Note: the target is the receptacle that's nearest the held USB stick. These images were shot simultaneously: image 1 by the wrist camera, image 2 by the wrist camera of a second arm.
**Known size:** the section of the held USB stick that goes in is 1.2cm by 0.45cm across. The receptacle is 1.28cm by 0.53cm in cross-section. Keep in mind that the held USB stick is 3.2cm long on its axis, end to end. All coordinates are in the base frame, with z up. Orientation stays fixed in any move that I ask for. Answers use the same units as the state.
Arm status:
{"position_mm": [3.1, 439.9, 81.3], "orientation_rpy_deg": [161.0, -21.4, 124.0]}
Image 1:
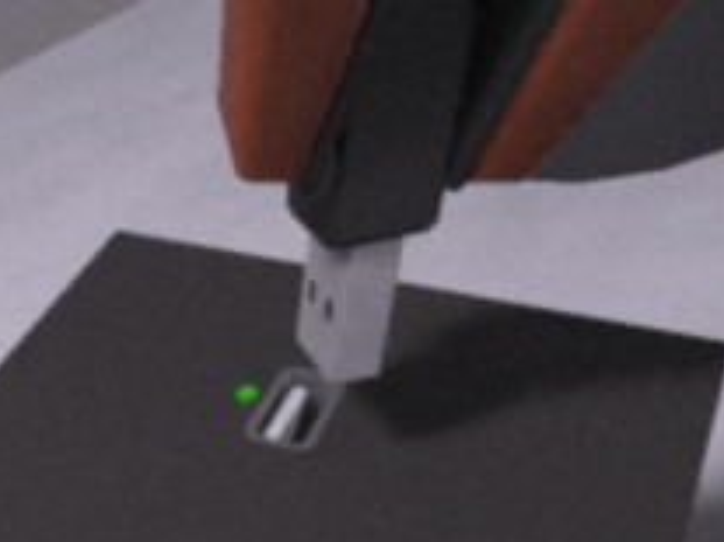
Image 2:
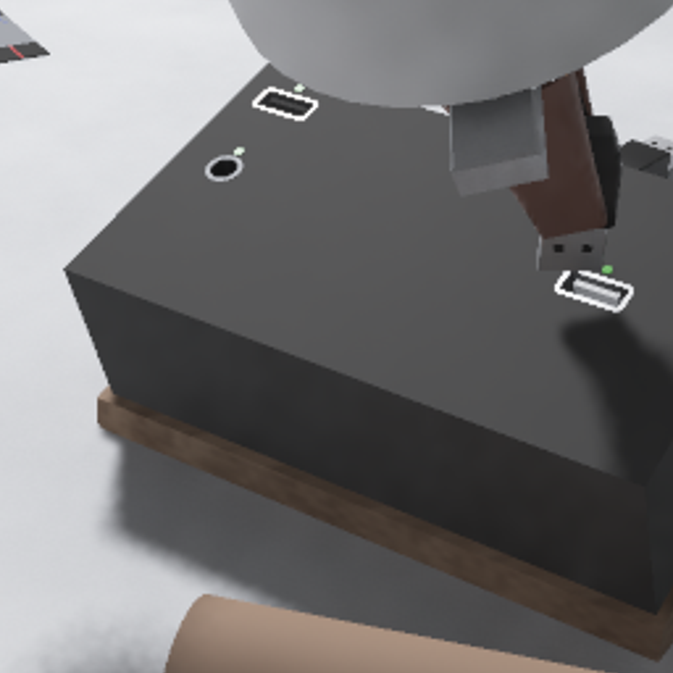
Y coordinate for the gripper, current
439.9
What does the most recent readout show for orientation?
[161.0, -21.4, 124.0]
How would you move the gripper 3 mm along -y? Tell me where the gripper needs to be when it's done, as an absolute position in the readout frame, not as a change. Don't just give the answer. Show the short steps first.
Now at [3.1, 439.9, 81.3]
Move by [0.0, -3.0, 0.0]
x: 3.1 + 0.0 = 3.1
y: 439.9 - 3.0 = 436.9
z: 81.3 + 0.0 = 81.3
Answer: [3.1, 436.9, 81.3]
